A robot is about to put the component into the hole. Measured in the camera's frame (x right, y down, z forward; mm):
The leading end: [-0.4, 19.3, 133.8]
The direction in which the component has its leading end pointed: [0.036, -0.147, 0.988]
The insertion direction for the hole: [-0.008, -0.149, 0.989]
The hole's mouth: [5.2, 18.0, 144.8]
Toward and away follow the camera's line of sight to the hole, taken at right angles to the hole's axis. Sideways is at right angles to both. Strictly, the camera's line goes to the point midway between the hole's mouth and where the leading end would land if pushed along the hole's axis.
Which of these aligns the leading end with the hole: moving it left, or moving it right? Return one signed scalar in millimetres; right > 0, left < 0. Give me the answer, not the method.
+5.7
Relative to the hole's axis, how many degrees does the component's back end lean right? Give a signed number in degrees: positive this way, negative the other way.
-2.5
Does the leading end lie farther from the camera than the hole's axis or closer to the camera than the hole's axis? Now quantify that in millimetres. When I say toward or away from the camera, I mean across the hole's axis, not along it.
0.9 mm closer
